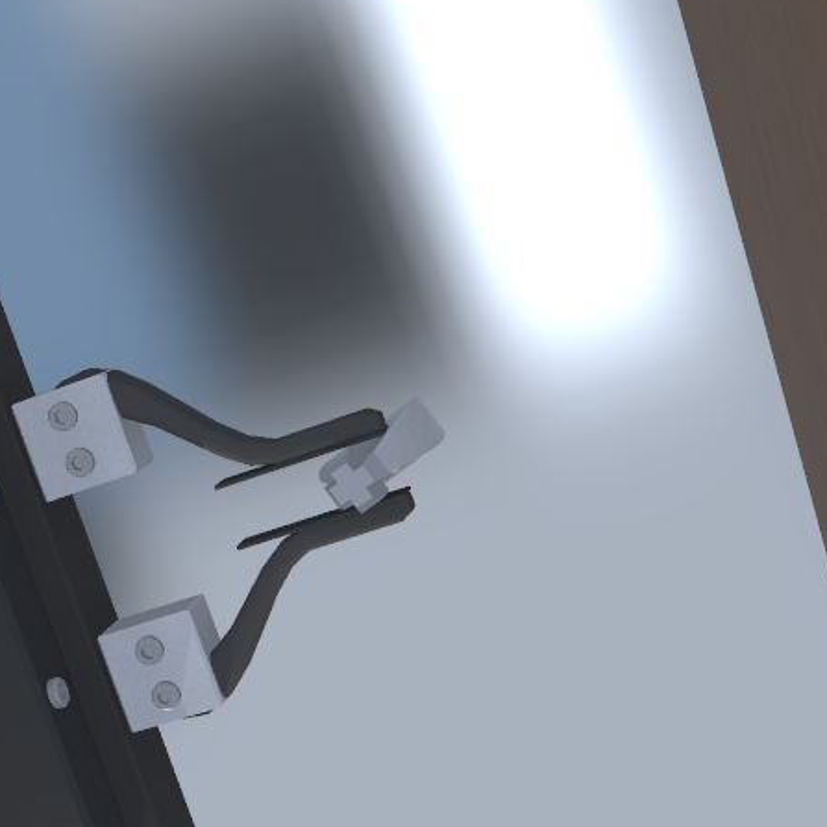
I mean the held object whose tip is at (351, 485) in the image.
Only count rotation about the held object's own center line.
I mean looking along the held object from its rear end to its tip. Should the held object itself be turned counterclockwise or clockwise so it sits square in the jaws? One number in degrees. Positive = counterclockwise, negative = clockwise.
18
